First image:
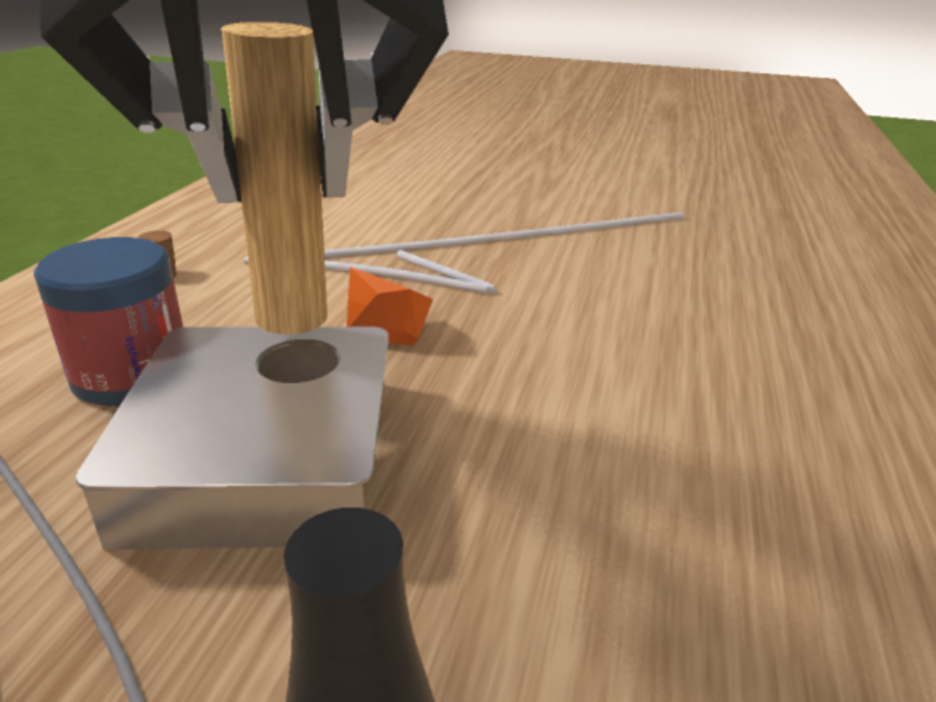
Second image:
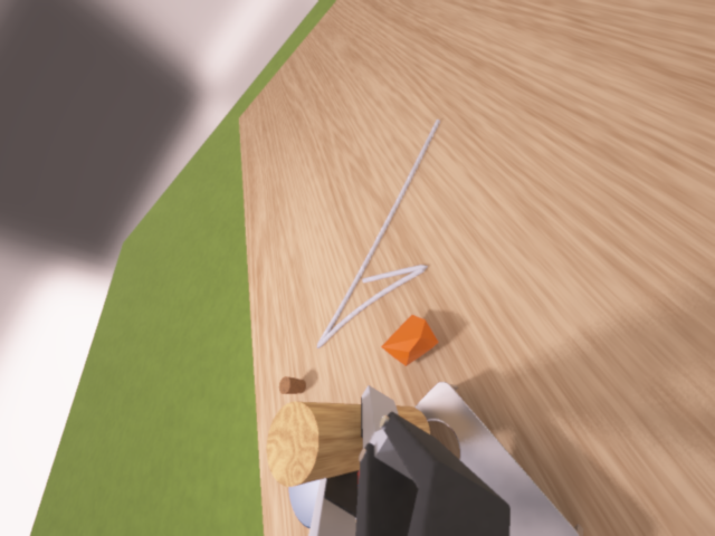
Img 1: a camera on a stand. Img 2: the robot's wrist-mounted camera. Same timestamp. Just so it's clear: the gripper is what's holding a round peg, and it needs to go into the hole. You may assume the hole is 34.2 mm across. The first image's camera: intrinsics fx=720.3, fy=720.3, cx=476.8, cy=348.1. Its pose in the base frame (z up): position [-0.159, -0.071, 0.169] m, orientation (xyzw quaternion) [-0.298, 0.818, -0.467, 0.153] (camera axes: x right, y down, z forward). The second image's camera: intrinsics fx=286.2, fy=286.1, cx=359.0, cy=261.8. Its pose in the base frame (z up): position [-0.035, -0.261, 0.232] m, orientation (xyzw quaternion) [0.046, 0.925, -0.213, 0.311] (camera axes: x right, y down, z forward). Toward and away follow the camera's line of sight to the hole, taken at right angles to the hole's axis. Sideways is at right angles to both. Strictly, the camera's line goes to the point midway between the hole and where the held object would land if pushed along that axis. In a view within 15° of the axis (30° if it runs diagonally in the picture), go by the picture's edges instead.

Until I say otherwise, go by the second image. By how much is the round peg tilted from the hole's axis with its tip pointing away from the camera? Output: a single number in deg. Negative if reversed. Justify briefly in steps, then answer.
Tip at (409, 429)
50 mm back along its center line: (373, 433)
If it were straight, that would be at (371, 434)
The difference has a component of 2.6 px nearer to the camera
At about 1.35 px/mm, that's 2.6 / 1.35 = 1.9 mm
Its back end leans asin(1.9 / 50) = 2° that way, so its tip points further from the camera
Answer: +2
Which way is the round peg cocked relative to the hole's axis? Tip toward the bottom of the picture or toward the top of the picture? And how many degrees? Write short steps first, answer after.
Tip at (409, 429)
50 mm back along its center line: (373, 433)
If it were straight, that would be at (371, 434)
The difference has a component of 0.2 px toward the top of the picture
At about 1.9 px/mm, that's 0.2 / 1.9 = 0.1 mm
Its back end leans asin(0.1 / 50) = 0° that way
Answer: 0°
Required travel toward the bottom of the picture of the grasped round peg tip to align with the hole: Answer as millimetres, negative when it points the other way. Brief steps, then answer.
Tip at (409, 429), hole at (436, 447)
Gap along the axis ≈ 12.0 mm
Pushed straight in, it lands at (416, 429)
Its miss has a component of 21.1 px toward the top of the picture
Scale that way ≈ 1.59 px/mm
Offset = 21.1 / 1.59 = 13.3 mm
Answer: +13.3
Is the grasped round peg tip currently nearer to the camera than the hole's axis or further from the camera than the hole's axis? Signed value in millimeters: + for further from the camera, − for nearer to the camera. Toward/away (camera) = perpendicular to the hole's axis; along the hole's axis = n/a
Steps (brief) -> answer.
The second image: tip at (409, 429), hole at (436, 447)
The first image: tip at (291, 316), hole at (298, 360)
Let g be the gap along the axis, d the offset away from the second image's camera, and s the offset downward in the second image
s ≈ -13.3 mm
In the second image it looks 15.4 mm out along the axis: 0.41 g + 0.91 d + 0.06 s = 15.4
In the first image it looks 19.7 mm out along the axis: 0.85 g + 0.34 d - 0.39 s = 19.7
Solving: g = 12.1 mm, d = 12.3 mm
Answer: +12.3
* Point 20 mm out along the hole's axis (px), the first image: (293, 319)
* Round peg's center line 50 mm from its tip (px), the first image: (282, 210)
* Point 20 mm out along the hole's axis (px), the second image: (424, 449)
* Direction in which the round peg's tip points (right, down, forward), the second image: [0.56, 0.38, 0.73]
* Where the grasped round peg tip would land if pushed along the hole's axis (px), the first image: (294, 339)
